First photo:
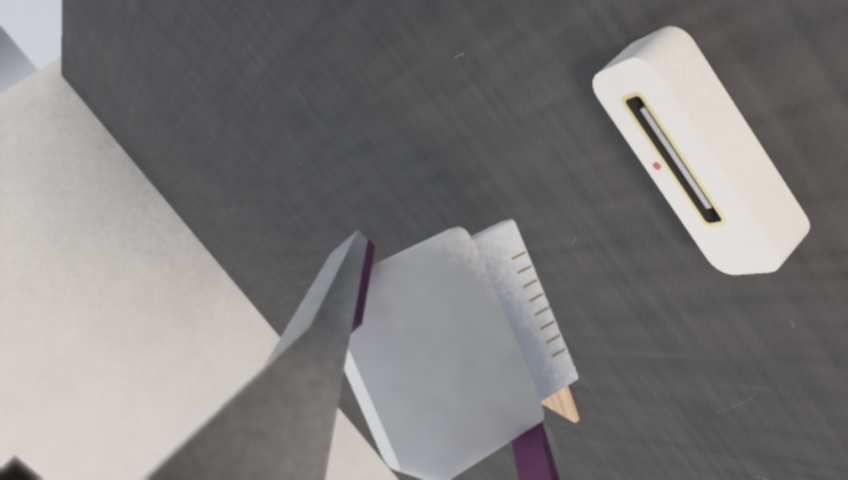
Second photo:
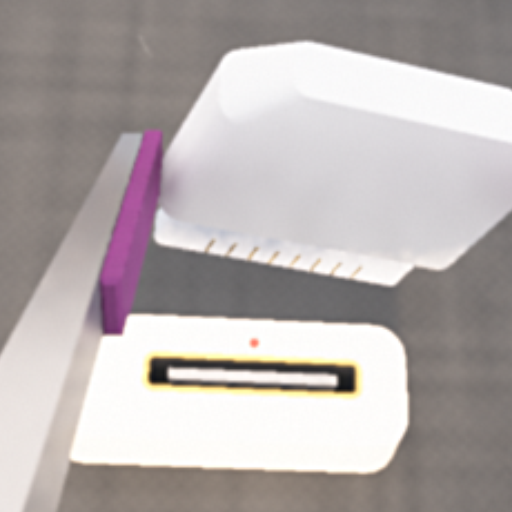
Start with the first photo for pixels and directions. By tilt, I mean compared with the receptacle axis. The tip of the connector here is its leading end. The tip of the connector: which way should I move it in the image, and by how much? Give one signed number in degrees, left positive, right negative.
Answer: 14°
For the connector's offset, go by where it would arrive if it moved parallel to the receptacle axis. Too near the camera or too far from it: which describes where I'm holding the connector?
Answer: Too near the camera.
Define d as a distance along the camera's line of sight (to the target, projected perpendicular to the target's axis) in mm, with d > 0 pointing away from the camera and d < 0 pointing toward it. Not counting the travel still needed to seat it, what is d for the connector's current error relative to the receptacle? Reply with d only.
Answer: -1
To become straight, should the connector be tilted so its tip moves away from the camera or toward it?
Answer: It should be tilted so its tip moves toward the camera.
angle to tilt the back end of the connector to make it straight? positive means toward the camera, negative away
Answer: -7°
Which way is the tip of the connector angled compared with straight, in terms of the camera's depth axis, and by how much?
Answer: Away from the camera, 7°
